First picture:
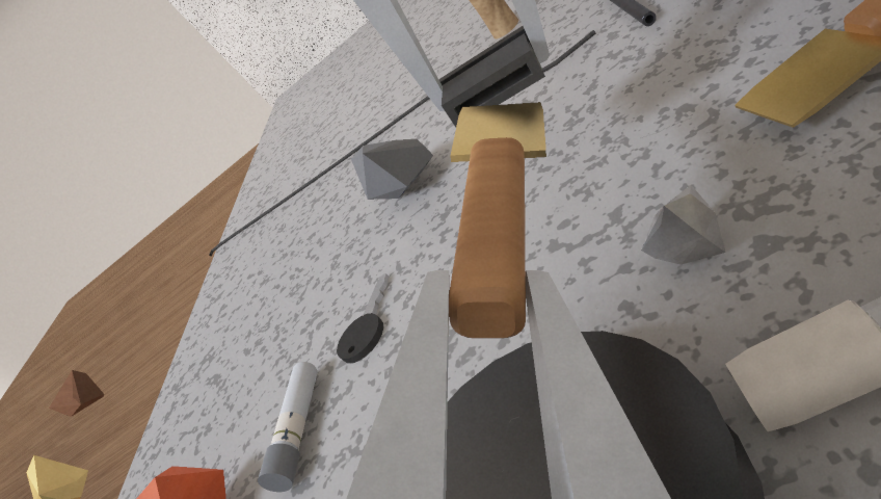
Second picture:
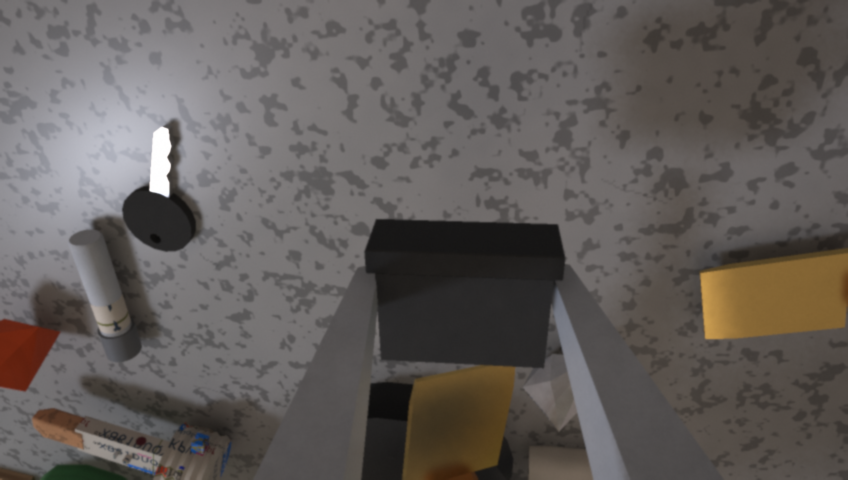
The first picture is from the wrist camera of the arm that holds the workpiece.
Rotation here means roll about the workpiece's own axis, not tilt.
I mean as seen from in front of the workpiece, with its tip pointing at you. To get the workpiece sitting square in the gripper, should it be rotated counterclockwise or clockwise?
counterclockwise
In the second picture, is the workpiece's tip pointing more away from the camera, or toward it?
toward
